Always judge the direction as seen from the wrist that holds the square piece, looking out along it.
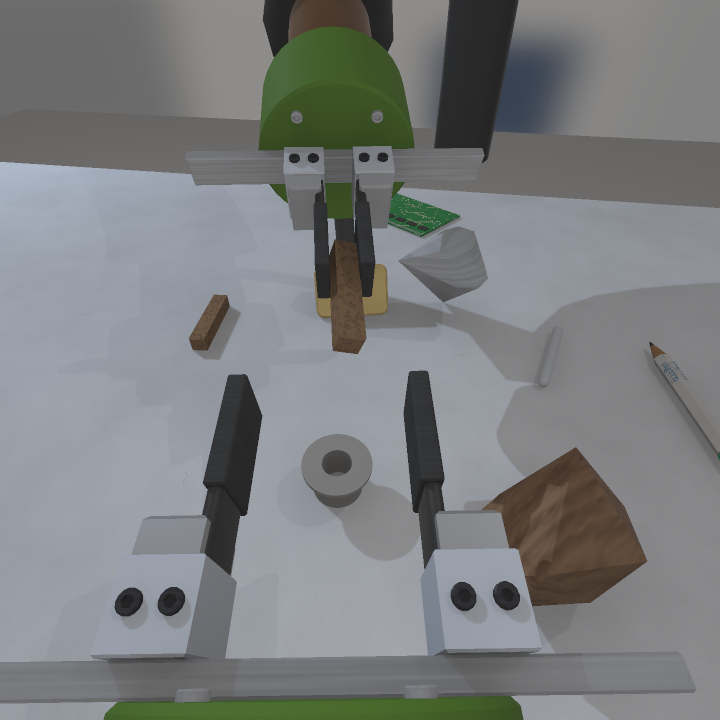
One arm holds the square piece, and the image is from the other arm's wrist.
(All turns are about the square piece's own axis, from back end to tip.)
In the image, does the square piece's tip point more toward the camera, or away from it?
Toward

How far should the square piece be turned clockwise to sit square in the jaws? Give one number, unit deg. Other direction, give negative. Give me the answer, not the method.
+17

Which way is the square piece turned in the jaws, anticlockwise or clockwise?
Anticlockwise
